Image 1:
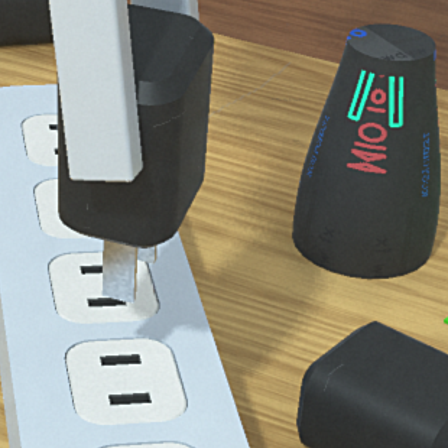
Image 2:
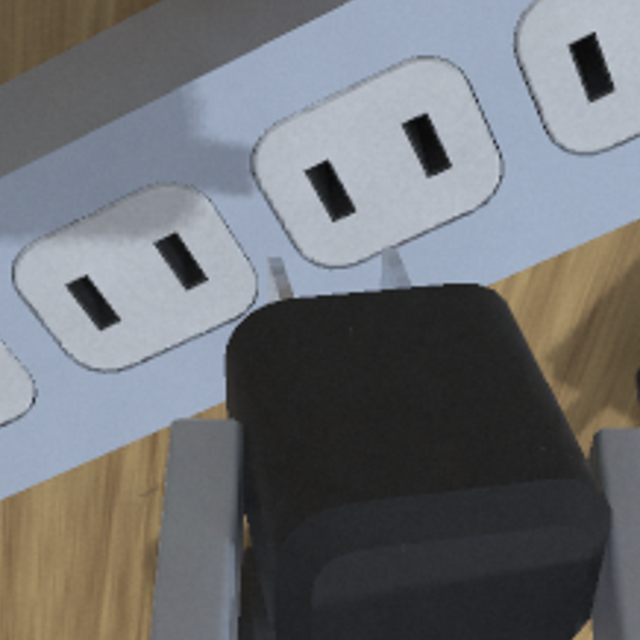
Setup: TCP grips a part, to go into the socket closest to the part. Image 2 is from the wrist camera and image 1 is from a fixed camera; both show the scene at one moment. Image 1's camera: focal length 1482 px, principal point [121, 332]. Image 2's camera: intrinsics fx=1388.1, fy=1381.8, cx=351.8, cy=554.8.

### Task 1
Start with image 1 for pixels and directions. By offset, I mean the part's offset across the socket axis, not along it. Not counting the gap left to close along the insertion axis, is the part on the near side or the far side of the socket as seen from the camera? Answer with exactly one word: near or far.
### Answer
far
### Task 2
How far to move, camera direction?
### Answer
8 mm toward the camera.
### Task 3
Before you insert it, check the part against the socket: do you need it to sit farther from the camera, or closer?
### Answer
Closer
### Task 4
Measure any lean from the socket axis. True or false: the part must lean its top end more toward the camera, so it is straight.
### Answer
False
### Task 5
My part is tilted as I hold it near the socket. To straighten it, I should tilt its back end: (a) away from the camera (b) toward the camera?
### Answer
a
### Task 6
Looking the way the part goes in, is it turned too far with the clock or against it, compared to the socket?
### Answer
With it
